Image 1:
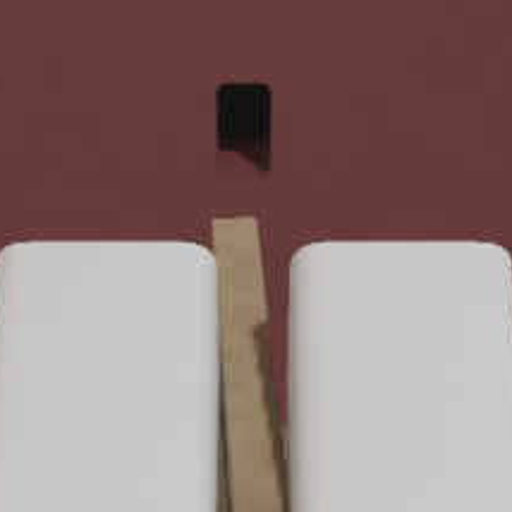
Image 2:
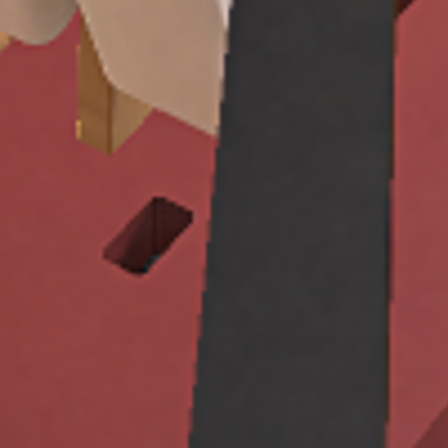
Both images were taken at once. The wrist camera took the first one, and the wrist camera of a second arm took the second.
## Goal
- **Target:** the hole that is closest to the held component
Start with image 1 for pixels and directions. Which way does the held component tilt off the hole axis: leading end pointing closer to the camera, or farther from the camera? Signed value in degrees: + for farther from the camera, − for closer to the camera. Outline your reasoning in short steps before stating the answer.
Leading end at [234, 262]
30 mm back along its center line: [256, 506]
If it were straight, that would be at [230, 506]
The difference has a component of 0.1 px closer to the camera
At about 13.41 px/mm, that's 0.1 / 13.41 = 0.0 mm
Its back end leans asin(0.0 / 30) = 0° that way
So: 0

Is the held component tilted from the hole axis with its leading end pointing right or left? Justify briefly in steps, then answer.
Leading end at [234, 262]
30 mm back along its center line: [256, 506]
If it were straight, that would be at [230, 506]
The difference has a component of 26.4 px right
At about 16.55 px/mm, that's 26.4 / 16.55 = 1.6 mm
Its back end leans asin(1.6 / 30) = 3° that way, so its leading end points left
So: left

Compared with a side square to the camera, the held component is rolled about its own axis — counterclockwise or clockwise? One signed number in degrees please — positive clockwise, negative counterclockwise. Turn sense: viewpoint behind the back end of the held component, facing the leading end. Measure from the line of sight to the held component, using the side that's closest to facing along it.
+4

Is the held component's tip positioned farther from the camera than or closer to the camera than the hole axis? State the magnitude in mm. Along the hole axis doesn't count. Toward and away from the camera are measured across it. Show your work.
Image 1: leading end at [234, 262], hole at [243, 132]
Image 2: leading end at [119, 118], hole at [148, 235]
Let g be the gap along the axis, d the offset away from image 1's camera, and s the offset to the right in image 1
s ≈ -0.6 mm
In image 1 it looks 9.4 mm out along the axis: 0.43 g + 0.9 d = 9.4
In image 2 it looks 9.1 mm out along the axis: 0.66 g - 0.6 d - 0.45 s = 9.1
Solving: g = 15.9 mm, d = 2.8 mm
So: 2.8 mm farther
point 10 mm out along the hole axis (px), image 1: [243, 190]
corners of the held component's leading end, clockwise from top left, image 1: [210, 218], [256, 217], [256, 304], [211, 306]
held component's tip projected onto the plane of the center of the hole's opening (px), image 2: [122, 253]
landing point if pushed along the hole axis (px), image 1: [235, 164]
